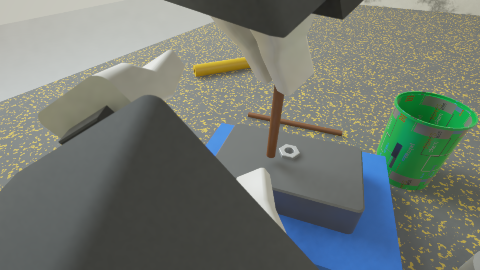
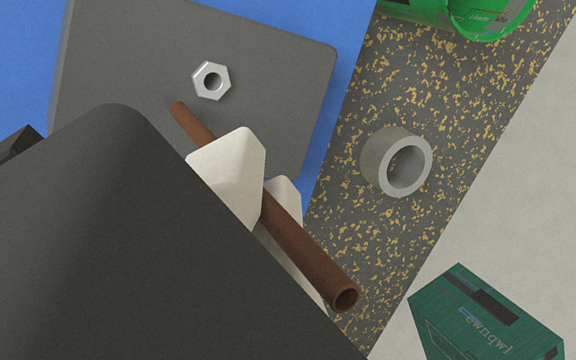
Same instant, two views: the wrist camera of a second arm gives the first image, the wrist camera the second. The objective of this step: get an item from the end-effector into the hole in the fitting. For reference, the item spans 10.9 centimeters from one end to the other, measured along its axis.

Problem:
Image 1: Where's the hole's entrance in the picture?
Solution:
[289, 150]
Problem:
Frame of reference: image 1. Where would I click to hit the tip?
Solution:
[271, 155]
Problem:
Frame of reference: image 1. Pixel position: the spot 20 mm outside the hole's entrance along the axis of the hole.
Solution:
[293, 127]
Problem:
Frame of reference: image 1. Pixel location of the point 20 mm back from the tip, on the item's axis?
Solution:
[274, 132]
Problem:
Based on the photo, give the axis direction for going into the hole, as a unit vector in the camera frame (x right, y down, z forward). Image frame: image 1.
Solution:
[0.01, 0.79, 0.61]
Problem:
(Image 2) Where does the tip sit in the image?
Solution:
[178, 109]
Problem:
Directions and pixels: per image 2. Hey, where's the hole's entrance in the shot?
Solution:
[213, 81]
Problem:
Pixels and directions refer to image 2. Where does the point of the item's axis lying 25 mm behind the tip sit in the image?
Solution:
[200, 134]
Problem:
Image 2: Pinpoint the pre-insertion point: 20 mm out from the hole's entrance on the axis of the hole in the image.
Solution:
[231, 95]
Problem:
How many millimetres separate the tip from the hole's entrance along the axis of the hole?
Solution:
2.6 mm
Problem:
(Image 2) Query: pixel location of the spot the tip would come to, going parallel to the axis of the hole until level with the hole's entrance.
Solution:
[176, 107]
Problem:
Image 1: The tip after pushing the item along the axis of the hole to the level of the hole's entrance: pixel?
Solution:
[270, 158]
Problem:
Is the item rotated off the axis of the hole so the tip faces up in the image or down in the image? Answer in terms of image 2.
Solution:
up
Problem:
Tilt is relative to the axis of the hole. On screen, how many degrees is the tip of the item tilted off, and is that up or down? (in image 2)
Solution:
2°, up
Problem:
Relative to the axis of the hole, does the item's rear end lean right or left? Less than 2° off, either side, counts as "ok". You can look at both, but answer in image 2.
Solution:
ok
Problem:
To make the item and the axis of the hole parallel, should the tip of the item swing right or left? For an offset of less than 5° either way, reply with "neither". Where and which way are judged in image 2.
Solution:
neither
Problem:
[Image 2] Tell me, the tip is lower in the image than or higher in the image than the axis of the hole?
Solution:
lower
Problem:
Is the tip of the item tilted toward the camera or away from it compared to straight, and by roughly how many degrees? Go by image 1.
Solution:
Away from the camera, 2°
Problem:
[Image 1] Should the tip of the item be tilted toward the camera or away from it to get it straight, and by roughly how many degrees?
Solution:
Toward the camera, 2°
